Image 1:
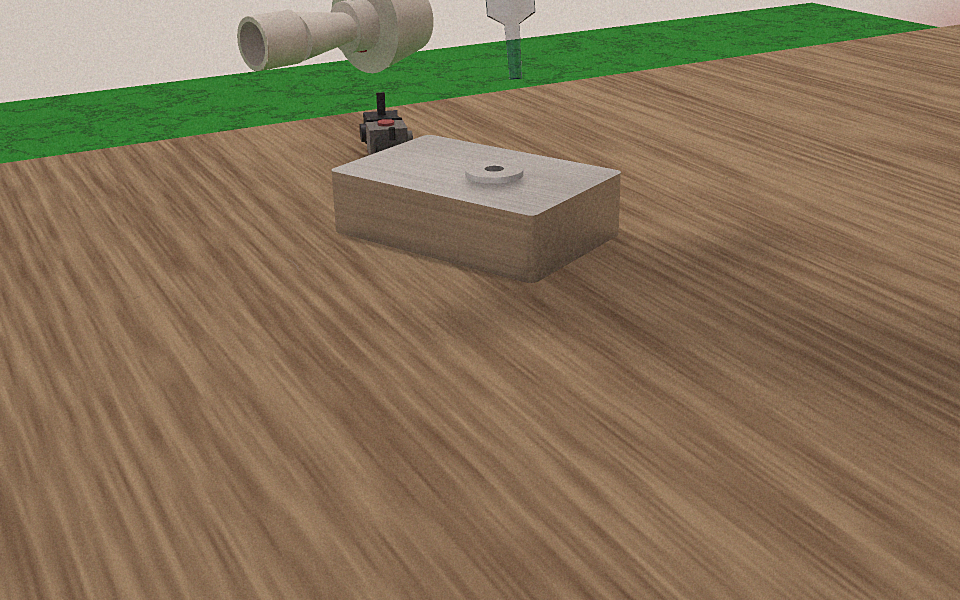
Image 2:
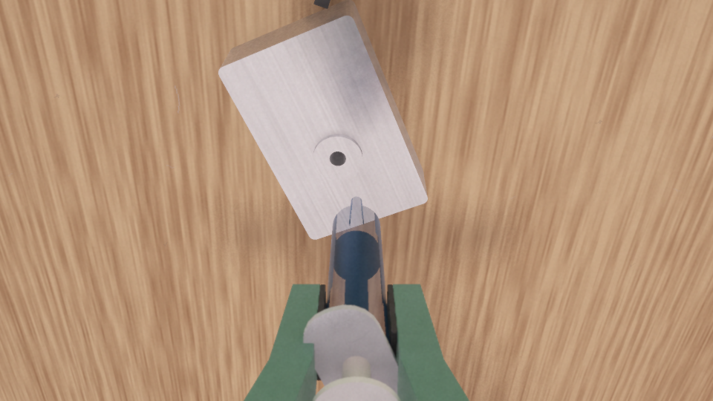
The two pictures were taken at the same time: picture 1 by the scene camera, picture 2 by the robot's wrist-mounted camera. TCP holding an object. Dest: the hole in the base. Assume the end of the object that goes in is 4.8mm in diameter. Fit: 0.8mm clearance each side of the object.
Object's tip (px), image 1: [515, 78]
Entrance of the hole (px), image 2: [337, 158]
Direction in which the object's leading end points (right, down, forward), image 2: [0.00, -0.40, 0.92]
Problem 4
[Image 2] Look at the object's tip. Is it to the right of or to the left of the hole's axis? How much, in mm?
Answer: Right, 7.5 mm
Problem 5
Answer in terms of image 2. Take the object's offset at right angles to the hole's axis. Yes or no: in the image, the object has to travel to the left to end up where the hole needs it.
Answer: Yes
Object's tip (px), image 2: [356, 201]
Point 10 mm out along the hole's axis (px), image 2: [336, 171]
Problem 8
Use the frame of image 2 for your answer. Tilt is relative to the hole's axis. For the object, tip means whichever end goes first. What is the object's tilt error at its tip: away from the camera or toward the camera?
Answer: The tip is off by 9° away from the camera.
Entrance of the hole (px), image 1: [494, 168]
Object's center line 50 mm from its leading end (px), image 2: [356, 277]
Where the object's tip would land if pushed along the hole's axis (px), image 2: [357, 161]
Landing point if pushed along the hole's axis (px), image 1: [516, 165]
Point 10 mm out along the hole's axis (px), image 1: [493, 138]
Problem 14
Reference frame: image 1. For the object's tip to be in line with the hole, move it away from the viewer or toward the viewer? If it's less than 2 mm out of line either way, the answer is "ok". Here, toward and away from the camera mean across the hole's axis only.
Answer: Toward
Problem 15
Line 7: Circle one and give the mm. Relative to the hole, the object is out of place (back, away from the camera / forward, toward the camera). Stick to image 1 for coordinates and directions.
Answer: Back, away from the camera, 2.8 mm
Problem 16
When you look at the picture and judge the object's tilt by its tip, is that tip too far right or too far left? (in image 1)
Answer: The tip is too far right.
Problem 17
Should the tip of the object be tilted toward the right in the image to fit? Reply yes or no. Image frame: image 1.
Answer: no
